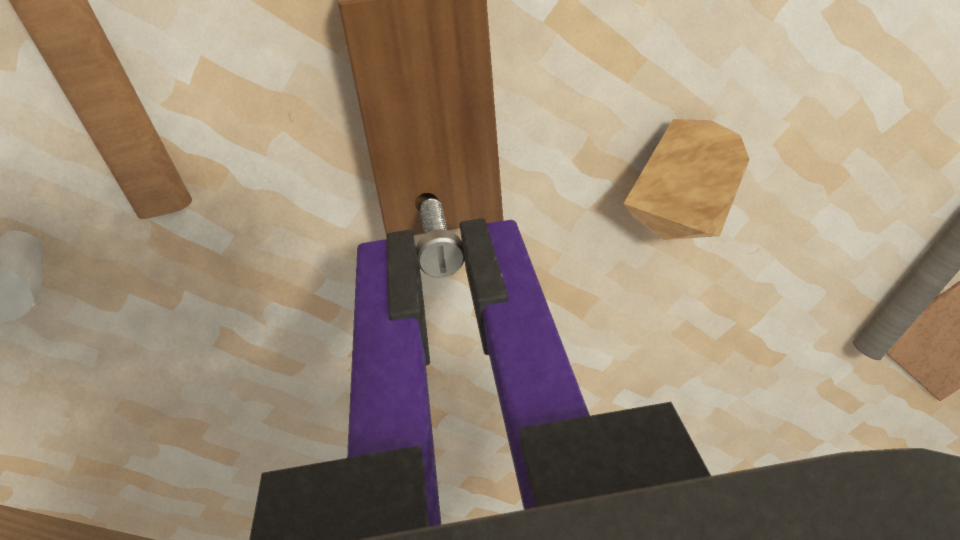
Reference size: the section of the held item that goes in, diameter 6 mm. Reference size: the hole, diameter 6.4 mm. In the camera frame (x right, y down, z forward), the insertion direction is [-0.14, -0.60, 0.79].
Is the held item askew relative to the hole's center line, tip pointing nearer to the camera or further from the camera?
Further

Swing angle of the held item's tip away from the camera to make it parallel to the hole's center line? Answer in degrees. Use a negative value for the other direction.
-2

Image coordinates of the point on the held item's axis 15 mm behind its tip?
[437, 237]

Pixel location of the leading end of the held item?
[430, 207]

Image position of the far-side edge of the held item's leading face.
[432, 217]

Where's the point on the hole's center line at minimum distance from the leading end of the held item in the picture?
[427, 205]

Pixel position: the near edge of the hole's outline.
[425, 192]

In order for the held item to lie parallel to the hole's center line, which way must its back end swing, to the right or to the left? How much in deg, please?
1° left

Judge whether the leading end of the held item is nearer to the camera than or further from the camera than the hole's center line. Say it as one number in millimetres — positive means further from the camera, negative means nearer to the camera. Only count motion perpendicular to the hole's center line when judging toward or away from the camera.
0.9

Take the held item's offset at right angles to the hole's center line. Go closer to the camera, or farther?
Closer.

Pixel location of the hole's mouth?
[426, 203]

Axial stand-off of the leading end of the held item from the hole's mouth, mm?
1.2 mm

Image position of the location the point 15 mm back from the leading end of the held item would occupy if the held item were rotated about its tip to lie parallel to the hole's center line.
[435, 239]

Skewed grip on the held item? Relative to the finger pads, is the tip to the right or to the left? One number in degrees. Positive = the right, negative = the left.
-1

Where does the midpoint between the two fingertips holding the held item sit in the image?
[439, 250]

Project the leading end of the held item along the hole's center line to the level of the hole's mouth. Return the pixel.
[430, 205]

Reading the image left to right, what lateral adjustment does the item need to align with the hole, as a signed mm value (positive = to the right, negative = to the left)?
-0.9 mm

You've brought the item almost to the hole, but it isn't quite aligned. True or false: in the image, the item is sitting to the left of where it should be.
False
